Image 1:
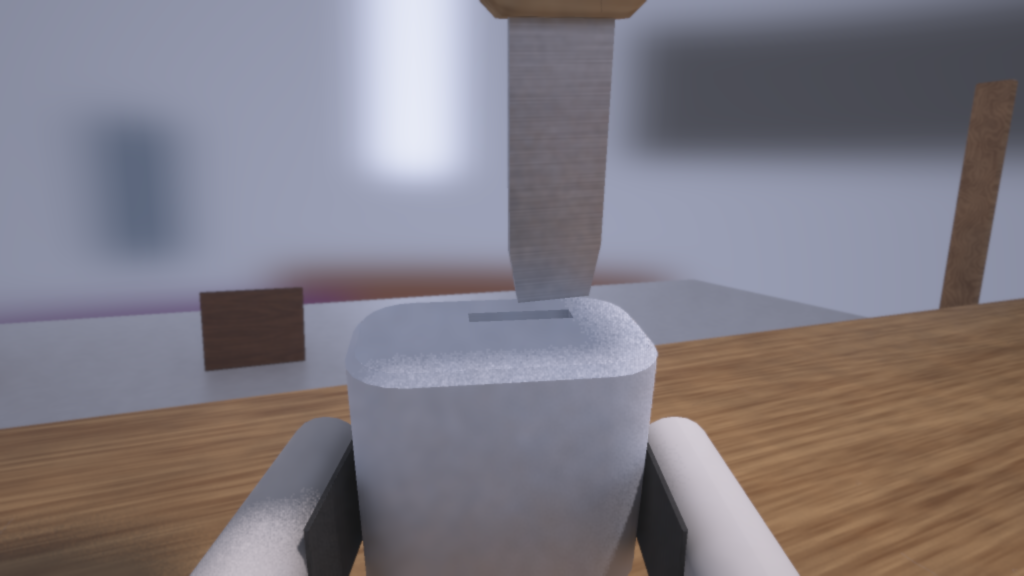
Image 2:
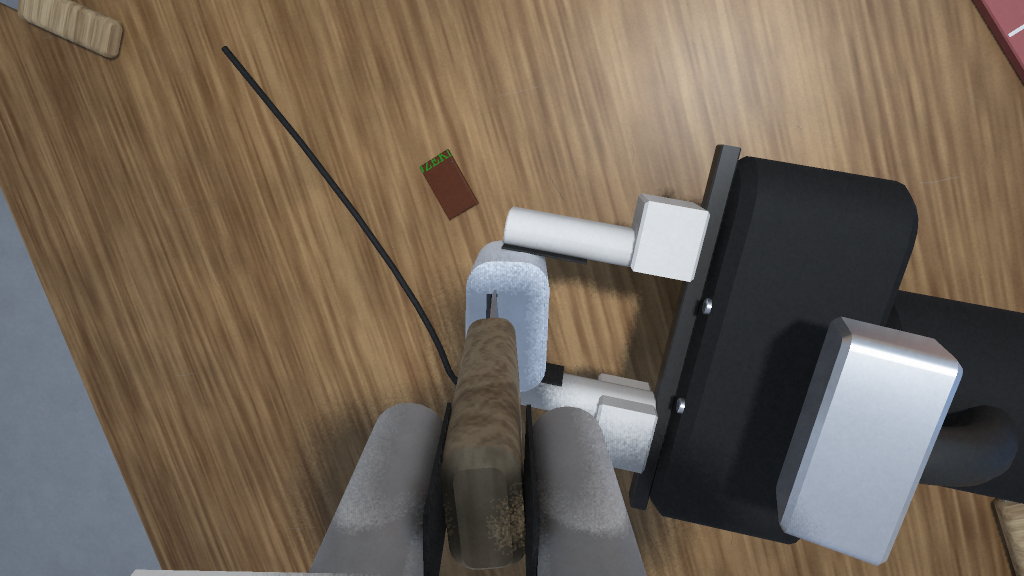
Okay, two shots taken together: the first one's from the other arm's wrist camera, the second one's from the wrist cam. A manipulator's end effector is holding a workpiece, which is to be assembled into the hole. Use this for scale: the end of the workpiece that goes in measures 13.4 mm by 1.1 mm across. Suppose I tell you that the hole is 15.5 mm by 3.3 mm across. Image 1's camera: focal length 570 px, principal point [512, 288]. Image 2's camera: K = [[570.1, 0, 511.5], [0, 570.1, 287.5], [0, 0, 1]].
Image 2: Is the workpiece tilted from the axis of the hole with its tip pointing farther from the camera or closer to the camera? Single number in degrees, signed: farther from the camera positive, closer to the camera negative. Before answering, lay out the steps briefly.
Tip at [496, 307]
50 mm back along its center line: [492, 378]
If it were straight, that would be at [484, 374]
The difference has a component of 2.9 px farther from the camera
At about 4.37 px/mm, that's 2.9 / 4.37 = 0.7 mm
Its tail end leans asin(0.7 / 50) = 1° that way, so its tip points closer to the camera
So: -1

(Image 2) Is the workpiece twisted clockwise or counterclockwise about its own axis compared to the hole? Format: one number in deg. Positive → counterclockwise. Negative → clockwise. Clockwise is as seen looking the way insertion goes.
6

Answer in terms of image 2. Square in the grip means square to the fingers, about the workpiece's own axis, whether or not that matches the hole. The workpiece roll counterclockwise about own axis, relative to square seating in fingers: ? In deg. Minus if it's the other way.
6

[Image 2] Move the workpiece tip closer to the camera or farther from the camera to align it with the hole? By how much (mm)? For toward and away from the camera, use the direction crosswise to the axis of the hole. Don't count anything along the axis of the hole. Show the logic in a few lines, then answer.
Image 2: tip at [496, 307], hole at [491, 318]
Image 1: tip at [553, 298], hole at [520, 315]
Let g be the gap along the axis, d the offset away from image 2's camera, and s the offset to the right in image 2
s ≈ 0.9 mm
In image 2 it looks -3.6 mm out along the axis: 0.31 g + 0.95 d - 0.01 s = -3.6
In image 1 it looks 2.6 mm out along the axis: 0.92 g - 0.4 s = 2.6
Solving: g = 3.2 mm, d = -4.8 mm
So: Farther, 4.8 mm

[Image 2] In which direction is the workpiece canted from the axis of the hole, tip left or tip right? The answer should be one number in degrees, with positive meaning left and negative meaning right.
2

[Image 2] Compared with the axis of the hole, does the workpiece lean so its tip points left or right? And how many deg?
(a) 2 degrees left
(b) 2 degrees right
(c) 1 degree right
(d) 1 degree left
a

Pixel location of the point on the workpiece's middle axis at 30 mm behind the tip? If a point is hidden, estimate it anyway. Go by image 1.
[560, 80]

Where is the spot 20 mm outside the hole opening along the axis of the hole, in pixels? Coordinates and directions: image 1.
[523, 182]

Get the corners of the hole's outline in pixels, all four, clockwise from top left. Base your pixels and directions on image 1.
[468, 313], [568, 309], [573, 317], [469, 322]

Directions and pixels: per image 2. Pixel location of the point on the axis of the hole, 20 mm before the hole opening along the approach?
[486, 340]

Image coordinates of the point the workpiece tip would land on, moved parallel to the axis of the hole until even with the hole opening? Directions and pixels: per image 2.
[497, 304]

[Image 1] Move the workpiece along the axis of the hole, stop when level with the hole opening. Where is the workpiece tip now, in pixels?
[552, 318]
